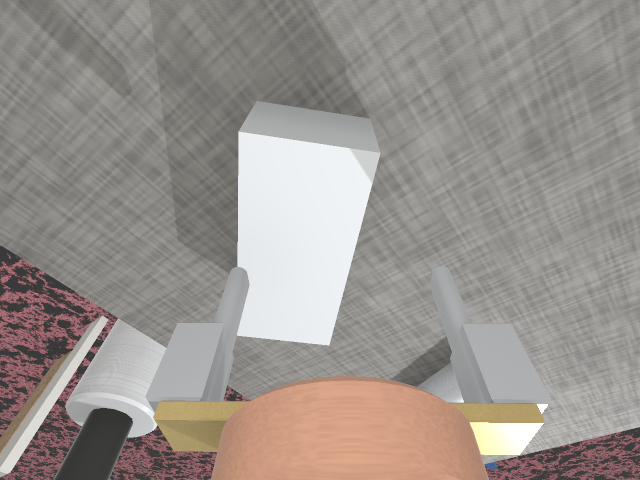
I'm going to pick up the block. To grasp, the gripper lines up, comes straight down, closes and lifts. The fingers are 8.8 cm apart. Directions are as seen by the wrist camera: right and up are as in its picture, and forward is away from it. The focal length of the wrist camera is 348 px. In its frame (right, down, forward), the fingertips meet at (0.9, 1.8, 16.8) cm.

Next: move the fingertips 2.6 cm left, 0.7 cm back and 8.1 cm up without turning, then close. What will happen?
A finger catches its edge, and pushes it aside.

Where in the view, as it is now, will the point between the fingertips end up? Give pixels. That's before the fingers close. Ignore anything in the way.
(282, 103)
